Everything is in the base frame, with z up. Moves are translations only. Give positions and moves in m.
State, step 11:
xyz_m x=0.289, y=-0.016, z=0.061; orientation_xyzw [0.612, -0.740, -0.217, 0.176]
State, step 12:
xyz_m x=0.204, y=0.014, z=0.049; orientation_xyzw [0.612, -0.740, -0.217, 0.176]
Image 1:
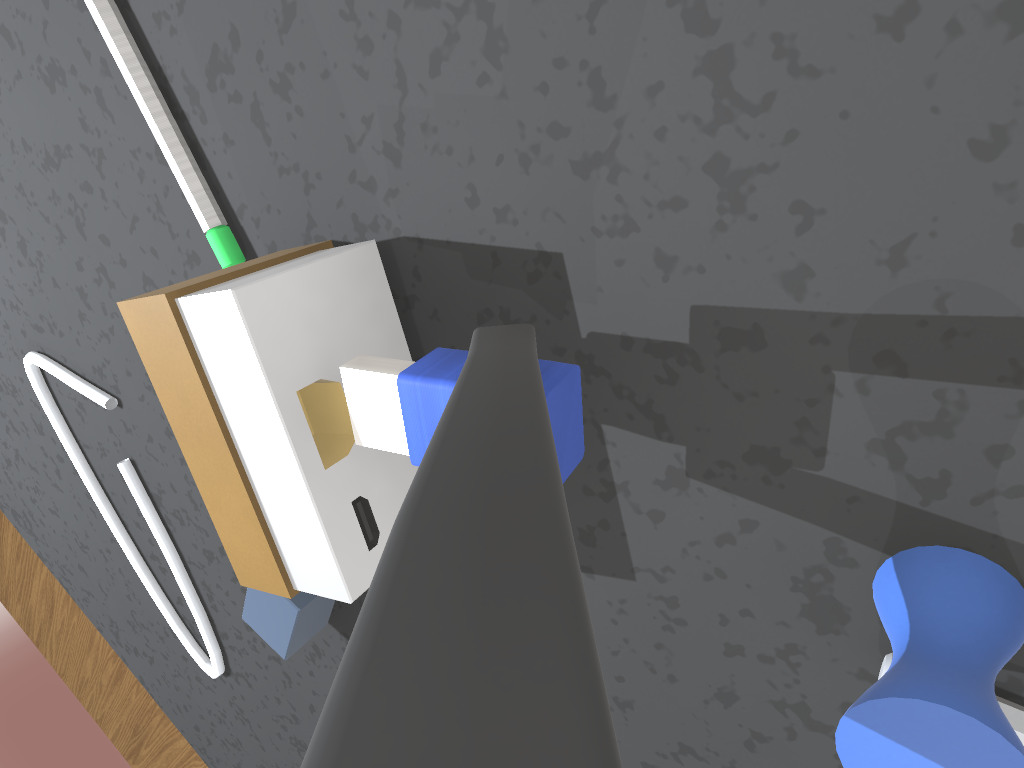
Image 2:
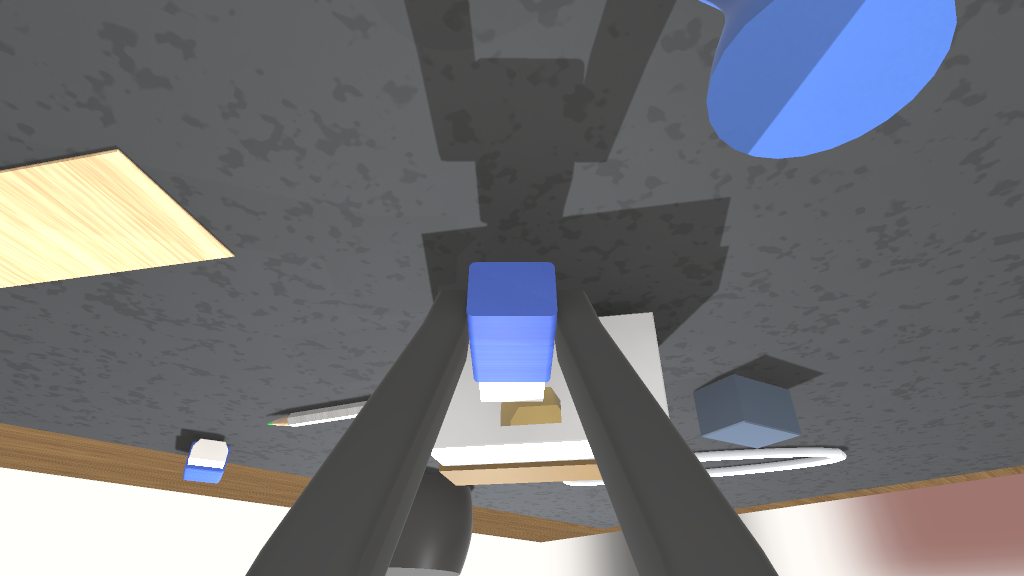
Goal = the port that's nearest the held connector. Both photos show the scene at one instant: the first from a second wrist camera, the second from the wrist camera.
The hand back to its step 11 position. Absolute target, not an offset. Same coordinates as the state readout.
x=0.289, y=-0.016, z=0.061
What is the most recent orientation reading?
[0.612, -0.740, -0.217, 0.176]
